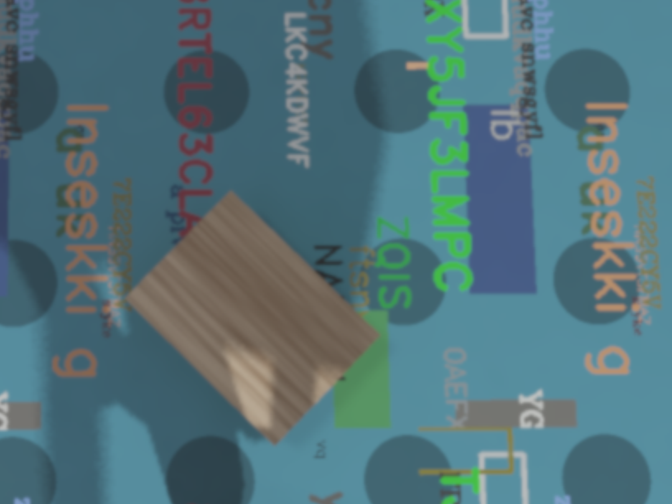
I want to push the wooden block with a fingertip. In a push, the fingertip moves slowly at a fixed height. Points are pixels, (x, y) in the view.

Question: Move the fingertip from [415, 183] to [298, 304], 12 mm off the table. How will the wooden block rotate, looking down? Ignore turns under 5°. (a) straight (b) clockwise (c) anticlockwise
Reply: b
